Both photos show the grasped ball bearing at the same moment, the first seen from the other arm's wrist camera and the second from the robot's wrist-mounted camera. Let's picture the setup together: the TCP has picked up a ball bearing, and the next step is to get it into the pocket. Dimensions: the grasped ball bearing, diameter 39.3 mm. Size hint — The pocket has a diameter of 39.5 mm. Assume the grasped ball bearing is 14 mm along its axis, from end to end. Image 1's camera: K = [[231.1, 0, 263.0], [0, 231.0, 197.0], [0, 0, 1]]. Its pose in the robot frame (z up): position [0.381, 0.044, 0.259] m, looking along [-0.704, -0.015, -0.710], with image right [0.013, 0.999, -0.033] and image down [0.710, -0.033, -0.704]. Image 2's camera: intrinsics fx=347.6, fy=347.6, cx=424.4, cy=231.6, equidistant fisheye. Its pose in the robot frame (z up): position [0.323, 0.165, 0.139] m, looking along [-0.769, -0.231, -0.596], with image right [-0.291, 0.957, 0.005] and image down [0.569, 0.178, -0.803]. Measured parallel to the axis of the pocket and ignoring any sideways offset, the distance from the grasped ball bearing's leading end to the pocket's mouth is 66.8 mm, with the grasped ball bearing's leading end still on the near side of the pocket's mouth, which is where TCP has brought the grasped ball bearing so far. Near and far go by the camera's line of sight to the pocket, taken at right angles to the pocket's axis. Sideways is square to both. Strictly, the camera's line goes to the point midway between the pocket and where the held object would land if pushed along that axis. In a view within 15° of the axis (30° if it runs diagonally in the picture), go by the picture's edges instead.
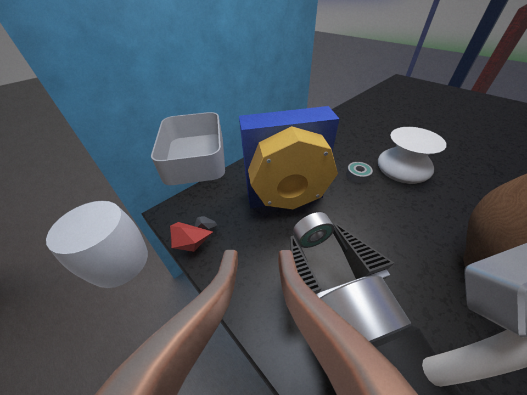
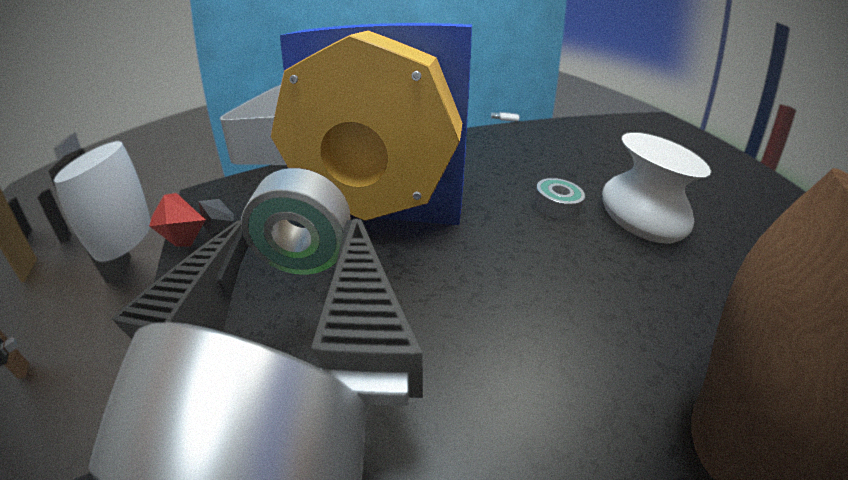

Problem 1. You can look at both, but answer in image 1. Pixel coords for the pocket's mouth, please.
(292, 186)
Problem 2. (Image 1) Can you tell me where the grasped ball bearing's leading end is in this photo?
(310, 225)
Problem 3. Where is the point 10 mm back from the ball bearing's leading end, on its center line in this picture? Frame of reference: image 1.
(314, 233)
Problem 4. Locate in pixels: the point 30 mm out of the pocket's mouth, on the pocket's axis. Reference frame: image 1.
(299, 203)
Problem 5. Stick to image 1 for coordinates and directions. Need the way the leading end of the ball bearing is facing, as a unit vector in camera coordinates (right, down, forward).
[-0.33, -0.69, 0.64]
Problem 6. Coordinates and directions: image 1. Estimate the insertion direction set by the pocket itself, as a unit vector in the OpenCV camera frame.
[-0.17, -0.70, 0.70]
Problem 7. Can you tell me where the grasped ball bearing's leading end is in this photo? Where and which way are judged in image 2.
(300, 212)
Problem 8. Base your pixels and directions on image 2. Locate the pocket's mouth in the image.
(353, 155)
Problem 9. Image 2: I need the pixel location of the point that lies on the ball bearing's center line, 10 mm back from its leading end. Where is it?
(294, 229)
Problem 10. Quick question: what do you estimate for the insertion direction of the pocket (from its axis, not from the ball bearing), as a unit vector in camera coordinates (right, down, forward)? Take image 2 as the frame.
[0.14, -0.59, 0.80]
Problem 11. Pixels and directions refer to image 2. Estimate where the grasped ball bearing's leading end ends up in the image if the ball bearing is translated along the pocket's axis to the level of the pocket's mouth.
(353, 145)
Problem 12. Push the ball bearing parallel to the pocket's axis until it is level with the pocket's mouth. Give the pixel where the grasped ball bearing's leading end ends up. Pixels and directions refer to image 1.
(293, 183)
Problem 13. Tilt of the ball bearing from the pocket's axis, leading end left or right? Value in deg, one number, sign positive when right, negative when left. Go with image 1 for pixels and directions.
-8.4
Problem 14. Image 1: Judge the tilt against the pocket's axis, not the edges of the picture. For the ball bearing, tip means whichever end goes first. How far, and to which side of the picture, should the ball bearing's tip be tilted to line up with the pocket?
8.4° to the right
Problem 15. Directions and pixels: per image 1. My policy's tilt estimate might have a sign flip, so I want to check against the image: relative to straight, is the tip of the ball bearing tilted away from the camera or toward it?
The tip is tilted toward the camera.
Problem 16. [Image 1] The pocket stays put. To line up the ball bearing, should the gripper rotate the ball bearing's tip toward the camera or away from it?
Rotate the tip 5.6° away from the camera.
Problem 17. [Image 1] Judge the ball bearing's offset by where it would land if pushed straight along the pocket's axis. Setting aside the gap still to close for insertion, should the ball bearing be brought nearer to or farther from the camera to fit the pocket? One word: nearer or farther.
farther
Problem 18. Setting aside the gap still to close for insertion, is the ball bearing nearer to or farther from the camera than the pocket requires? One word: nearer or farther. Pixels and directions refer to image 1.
nearer
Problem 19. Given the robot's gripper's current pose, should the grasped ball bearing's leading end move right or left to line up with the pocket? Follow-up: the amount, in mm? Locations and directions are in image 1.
Left, 3 mm
